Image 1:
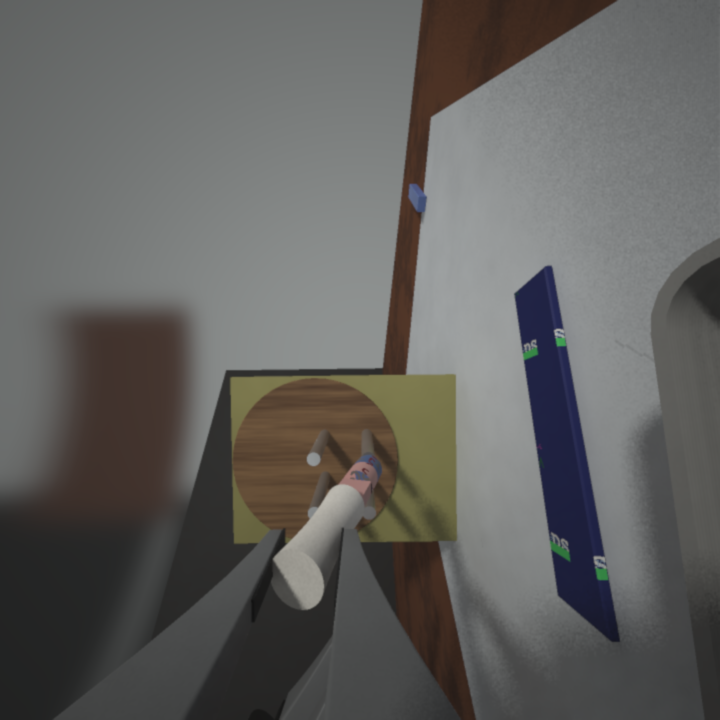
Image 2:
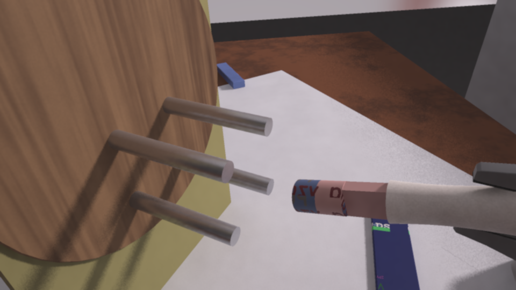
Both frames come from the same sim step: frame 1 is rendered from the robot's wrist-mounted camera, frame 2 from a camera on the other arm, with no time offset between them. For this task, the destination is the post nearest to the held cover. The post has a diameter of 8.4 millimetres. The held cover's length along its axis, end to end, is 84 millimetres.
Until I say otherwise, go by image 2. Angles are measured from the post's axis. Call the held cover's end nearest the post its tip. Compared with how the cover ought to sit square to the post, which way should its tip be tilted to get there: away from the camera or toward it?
Toward it
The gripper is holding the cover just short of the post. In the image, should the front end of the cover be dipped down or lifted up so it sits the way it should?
up
